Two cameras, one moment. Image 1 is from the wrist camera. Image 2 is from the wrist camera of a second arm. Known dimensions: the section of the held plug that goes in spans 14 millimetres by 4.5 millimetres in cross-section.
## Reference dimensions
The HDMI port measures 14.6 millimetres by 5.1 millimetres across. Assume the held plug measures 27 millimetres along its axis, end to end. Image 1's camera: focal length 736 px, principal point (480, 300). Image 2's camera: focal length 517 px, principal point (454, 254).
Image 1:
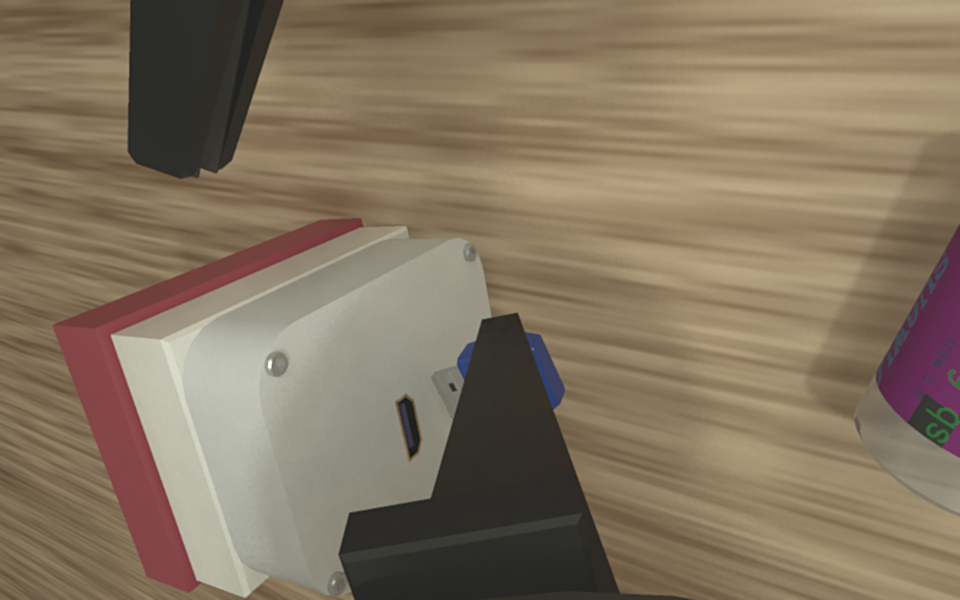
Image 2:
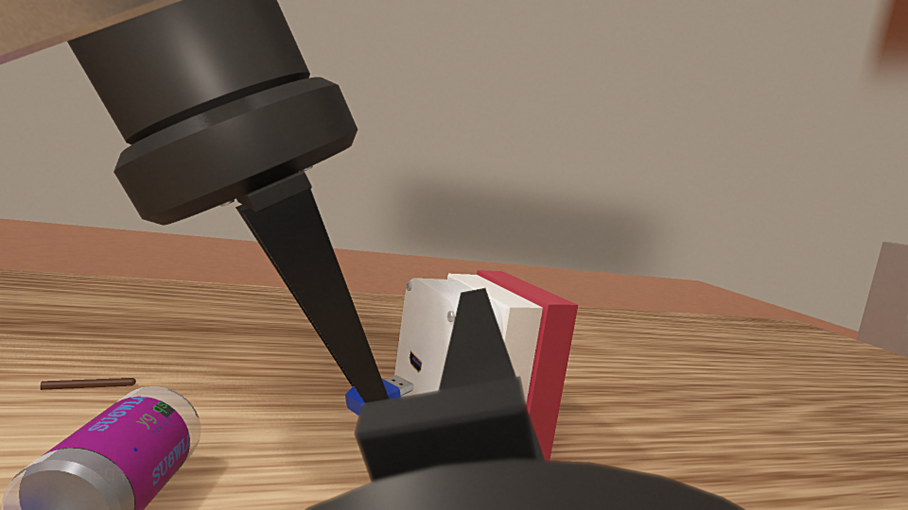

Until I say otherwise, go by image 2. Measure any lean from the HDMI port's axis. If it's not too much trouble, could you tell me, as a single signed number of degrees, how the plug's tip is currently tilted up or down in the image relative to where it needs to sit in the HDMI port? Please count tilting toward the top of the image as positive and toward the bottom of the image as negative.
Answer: +18°
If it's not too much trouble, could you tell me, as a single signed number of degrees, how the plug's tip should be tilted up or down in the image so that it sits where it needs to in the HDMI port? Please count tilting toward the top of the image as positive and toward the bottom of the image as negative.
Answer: -18°
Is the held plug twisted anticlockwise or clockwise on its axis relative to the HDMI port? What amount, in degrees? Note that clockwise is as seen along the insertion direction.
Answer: 4° anticlockwise
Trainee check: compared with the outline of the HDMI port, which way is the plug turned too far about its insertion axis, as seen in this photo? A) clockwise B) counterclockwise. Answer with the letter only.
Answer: B
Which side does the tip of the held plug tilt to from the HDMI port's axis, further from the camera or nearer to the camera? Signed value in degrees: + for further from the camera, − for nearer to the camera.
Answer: 9
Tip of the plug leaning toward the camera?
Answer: No
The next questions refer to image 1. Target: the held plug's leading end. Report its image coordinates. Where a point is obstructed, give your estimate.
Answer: (446, 398)
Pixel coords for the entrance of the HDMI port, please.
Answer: (410, 426)
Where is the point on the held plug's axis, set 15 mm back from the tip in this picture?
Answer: (501, 382)
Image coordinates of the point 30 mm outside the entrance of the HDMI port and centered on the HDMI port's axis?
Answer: (522, 443)
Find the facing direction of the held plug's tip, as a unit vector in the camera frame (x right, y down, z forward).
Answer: [-0.86, 0.29, 0.41]
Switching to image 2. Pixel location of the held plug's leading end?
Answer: (405, 383)
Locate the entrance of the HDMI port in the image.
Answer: (415, 362)
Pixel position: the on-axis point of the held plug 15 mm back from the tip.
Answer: (378, 395)
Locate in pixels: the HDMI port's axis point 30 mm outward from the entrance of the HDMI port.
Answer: (353, 364)
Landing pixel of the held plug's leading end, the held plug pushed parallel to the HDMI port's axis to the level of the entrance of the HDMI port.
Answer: (415, 382)
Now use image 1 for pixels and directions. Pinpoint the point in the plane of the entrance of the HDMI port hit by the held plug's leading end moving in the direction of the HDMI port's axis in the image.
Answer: (429, 395)
